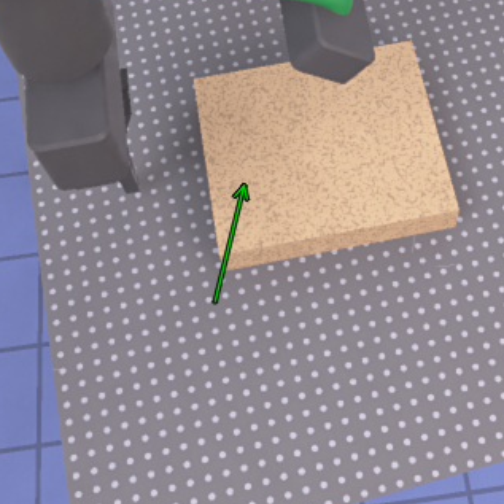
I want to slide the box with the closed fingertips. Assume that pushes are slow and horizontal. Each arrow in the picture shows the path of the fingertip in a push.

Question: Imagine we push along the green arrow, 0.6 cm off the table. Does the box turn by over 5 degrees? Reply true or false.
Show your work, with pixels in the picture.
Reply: The push goes from (214, 301) to (244, 185).
In the picture, it goes mostly up.
The center of mass is at (321, 151). Projected to the push's height, it's at (322, 155).
The push's line passes left of the center of mass.
Pushing up, left of the center of mass, turns it clockwise.
Answer: true
